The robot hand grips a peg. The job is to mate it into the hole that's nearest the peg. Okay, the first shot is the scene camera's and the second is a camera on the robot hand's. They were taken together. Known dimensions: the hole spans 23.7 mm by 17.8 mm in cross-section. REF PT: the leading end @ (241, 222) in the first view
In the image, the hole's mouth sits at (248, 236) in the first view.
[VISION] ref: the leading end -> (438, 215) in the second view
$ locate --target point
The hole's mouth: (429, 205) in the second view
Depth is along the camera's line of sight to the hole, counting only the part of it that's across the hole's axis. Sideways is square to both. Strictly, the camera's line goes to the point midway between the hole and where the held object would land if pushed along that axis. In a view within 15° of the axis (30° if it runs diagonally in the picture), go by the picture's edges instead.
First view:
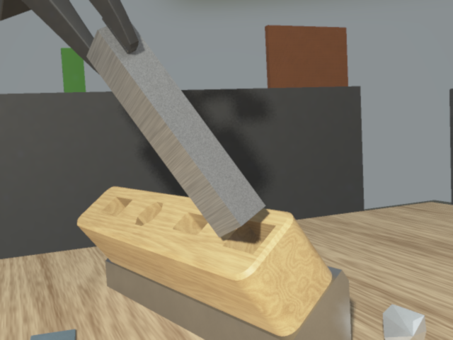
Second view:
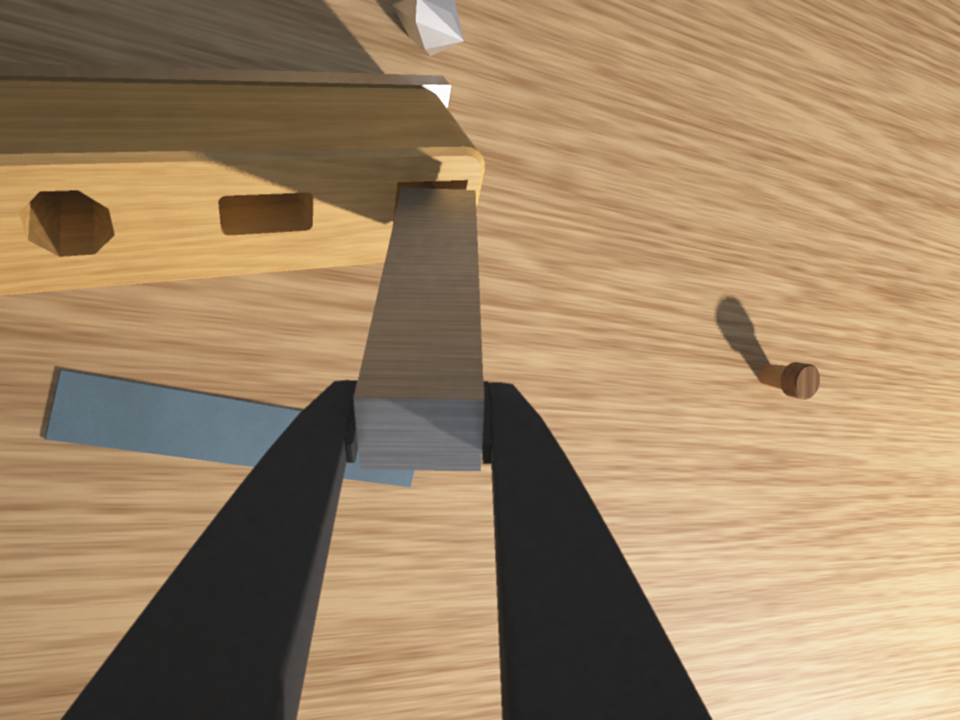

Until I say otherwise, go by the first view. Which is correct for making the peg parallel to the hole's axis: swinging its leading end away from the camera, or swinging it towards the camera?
away

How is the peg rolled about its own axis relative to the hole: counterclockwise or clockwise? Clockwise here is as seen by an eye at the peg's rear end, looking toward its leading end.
counterclockwise

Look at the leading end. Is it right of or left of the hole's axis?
right

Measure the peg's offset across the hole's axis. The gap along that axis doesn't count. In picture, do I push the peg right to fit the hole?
No
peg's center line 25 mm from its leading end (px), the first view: (210, 178)
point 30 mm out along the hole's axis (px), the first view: (214, 189)
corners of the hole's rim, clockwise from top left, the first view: (244, 219), (276, 225), (253, 254), (222, 246)
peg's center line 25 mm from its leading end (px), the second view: (435, 248)
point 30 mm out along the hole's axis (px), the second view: (463, 262)
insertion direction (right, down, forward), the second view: [-0.37, -0.70, 0.61]
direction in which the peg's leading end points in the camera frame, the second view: [-0.03, -0.56, 0.83]
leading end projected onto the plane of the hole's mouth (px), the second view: (430, 201)
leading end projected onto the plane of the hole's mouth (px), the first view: (250, 233)
